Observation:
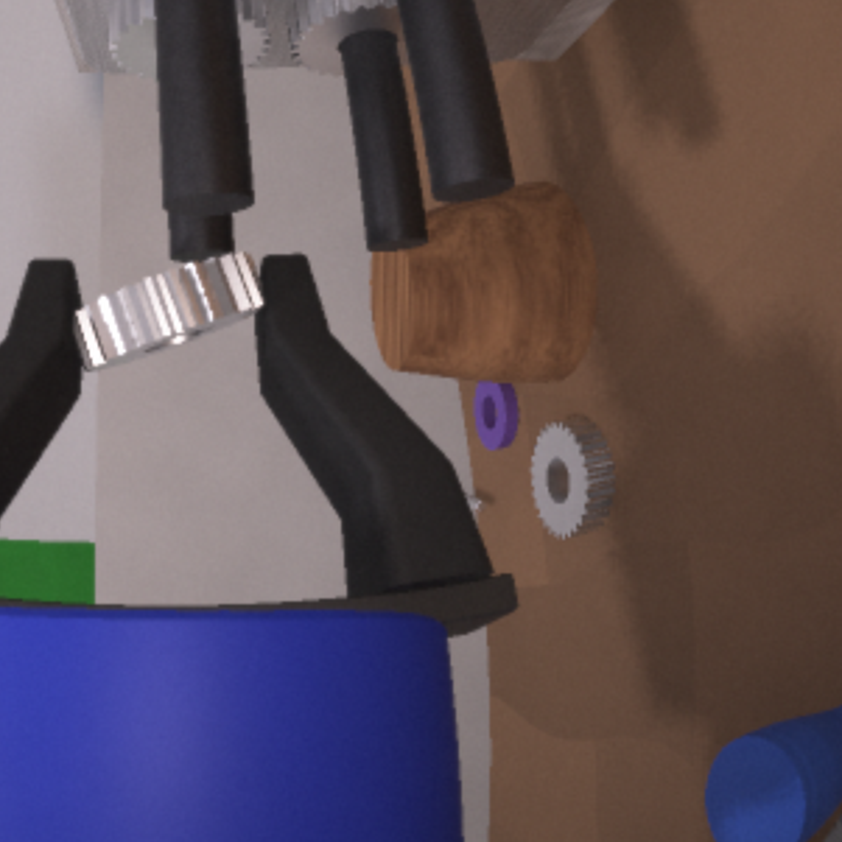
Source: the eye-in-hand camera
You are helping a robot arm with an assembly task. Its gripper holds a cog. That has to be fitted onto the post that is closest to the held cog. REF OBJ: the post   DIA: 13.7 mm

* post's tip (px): (202, 257)
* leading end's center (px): (160, 290)
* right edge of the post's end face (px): (235, 255)
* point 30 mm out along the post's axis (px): (208, 401)
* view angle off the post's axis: 80 degrees
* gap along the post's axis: 8.0 mm
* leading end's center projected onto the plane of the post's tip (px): (159, 249)
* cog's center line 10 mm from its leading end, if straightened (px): (162, 342)
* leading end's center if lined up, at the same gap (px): (204, 295)
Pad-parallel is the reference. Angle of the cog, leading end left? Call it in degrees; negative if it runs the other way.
19
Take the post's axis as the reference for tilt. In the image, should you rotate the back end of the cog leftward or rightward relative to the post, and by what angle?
Leftward, 18°
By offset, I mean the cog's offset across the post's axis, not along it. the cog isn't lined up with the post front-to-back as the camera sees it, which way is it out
forward, toward the camera
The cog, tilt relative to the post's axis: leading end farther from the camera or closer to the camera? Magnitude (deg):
0 degrees
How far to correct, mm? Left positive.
-8.6 mm
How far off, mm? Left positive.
8.6 mm
